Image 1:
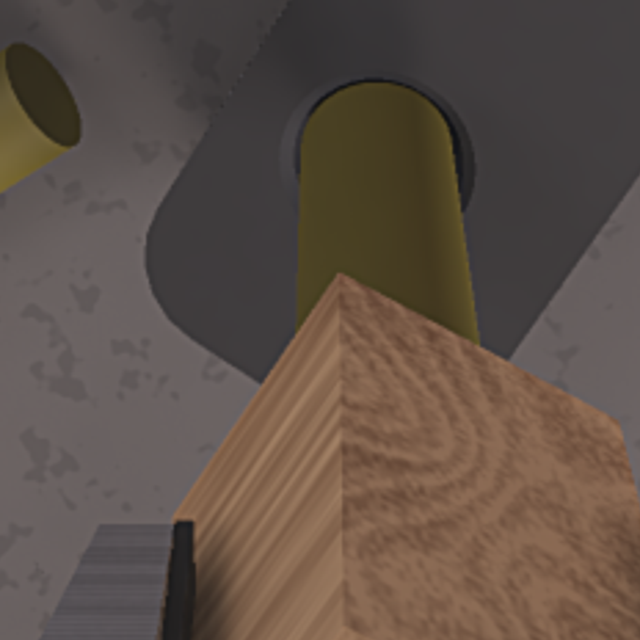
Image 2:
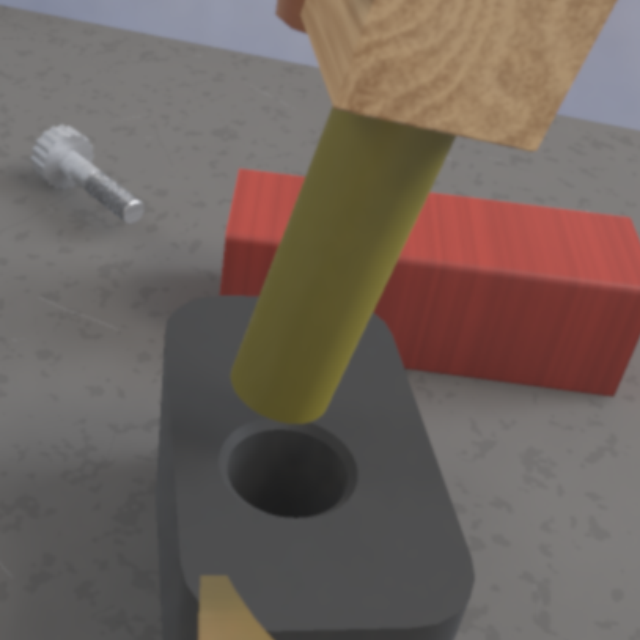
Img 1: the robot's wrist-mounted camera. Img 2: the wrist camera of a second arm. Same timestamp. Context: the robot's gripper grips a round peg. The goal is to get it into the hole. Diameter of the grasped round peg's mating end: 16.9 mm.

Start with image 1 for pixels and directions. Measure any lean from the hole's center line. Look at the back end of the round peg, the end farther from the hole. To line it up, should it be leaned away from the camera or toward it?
Toward it

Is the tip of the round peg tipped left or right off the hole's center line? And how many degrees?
left, 10.2 degrees

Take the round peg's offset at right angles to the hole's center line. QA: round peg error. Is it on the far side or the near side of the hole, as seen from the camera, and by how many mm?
Near side, 6.4 mm

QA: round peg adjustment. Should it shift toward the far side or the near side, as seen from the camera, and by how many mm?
Far side, 6.4 mm
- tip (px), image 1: (376, 151)
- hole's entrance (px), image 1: (376, 165)
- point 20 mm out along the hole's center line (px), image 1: (354, 229)
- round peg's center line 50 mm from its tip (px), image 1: (391, 420)
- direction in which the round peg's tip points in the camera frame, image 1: [0.00, -0.30, 0.95]
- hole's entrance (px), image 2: (288, 465)
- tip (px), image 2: (279, 386)
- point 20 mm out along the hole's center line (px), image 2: (303, 376)
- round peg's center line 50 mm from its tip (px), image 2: (392, 123)
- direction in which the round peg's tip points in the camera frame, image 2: [-0.26, 0.75, 0.60]
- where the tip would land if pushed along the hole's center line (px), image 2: (271, 440)
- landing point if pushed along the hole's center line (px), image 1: (388, 115)

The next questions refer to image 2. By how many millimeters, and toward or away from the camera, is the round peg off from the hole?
5.4 mm away from the camera.
